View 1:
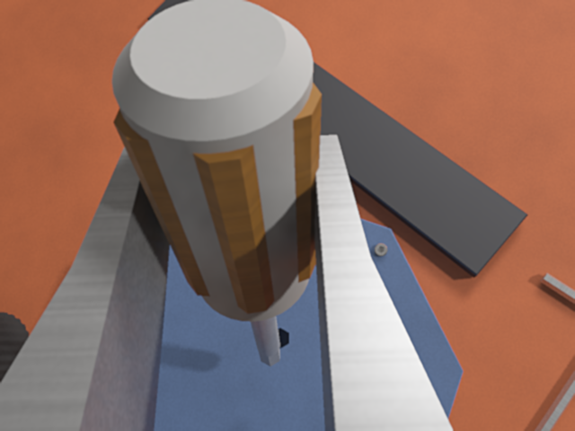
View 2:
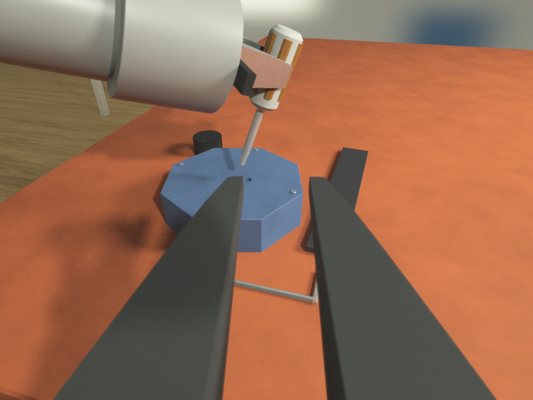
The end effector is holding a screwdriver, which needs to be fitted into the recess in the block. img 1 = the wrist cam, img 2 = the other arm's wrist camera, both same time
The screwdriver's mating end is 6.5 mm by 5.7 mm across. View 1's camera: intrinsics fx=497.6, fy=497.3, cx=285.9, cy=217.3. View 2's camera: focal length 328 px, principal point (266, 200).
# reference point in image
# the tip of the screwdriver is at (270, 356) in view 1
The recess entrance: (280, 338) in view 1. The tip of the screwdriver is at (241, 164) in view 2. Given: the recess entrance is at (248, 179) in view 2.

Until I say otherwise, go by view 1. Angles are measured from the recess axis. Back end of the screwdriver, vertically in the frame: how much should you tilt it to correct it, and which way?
18°, down
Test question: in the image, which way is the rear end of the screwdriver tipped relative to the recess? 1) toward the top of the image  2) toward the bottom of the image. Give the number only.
1
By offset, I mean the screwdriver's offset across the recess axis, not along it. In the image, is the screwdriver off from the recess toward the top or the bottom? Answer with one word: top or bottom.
bottom
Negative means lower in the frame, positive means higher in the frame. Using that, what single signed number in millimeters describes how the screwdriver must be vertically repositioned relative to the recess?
+5.6 mm
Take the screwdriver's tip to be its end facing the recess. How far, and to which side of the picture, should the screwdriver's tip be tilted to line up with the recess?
7° to the right
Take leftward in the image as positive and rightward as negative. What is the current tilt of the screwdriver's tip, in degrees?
7°
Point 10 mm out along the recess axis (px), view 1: (274, 337)
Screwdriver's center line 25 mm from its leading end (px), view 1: (264, 325)
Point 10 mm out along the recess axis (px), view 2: (247, 169)
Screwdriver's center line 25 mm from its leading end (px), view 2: (250, 139)
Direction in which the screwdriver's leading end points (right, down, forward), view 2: [-0.34, 0.78, 0.53]
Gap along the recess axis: 17.0 mm
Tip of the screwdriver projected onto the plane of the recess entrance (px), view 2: (242, 180)
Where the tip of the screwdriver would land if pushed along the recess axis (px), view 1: (280, 355)
